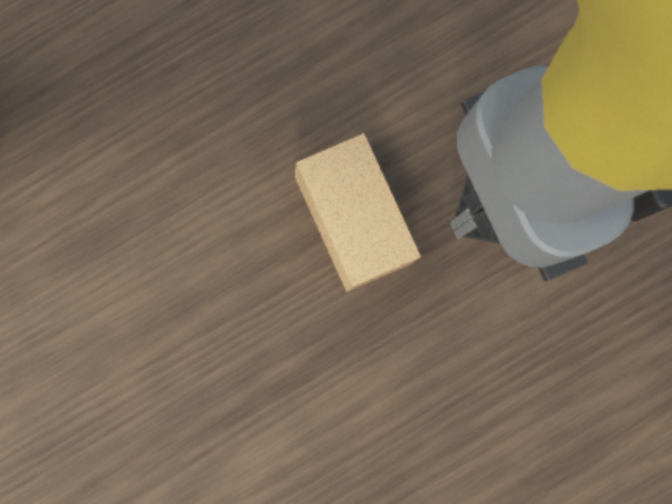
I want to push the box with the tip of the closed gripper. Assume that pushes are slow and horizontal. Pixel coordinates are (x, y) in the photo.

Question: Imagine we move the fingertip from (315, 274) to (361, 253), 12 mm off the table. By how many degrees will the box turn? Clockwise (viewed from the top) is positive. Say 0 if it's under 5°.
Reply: -21
